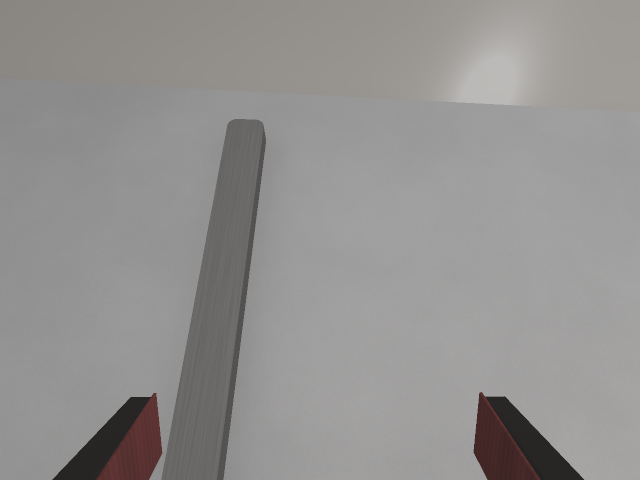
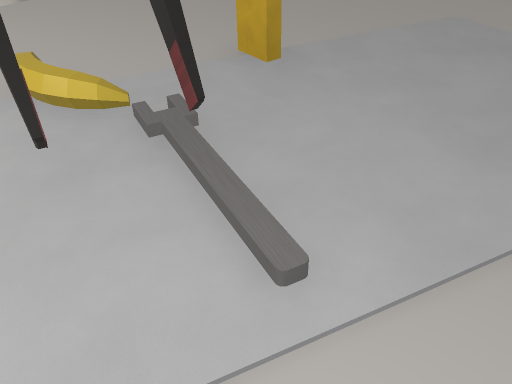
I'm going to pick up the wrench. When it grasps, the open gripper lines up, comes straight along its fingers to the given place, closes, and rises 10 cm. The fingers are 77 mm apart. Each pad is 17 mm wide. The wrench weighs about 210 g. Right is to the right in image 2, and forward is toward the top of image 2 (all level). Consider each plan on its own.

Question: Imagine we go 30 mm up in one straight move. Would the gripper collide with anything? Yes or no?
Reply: No

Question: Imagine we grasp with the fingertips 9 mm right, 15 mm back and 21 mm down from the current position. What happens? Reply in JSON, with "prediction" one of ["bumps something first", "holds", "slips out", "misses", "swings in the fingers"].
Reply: {"prediction": "bumps something first"}

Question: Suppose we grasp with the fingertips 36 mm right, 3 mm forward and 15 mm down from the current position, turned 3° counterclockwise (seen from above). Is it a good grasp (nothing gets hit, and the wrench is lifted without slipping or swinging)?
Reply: Yes.

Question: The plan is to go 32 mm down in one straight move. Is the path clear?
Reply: No.

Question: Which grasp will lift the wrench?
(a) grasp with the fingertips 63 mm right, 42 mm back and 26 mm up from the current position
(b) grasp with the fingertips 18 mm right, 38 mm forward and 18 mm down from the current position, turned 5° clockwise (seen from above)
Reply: (b)

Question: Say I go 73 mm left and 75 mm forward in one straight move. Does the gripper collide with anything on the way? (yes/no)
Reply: no

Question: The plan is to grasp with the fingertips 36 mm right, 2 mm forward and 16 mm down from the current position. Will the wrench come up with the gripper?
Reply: Yes

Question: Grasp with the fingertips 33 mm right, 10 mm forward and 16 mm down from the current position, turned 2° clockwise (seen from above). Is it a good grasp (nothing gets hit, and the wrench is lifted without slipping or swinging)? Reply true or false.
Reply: true

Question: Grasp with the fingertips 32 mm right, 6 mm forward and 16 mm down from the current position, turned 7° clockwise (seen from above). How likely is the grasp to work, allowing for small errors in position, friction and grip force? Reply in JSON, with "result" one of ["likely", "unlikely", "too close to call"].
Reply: {"result": "too close to call"}

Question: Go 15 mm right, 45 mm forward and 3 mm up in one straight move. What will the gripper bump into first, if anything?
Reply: Nothing

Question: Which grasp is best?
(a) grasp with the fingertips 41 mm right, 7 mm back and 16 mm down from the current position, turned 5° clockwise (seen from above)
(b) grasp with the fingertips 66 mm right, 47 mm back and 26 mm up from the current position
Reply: (a)
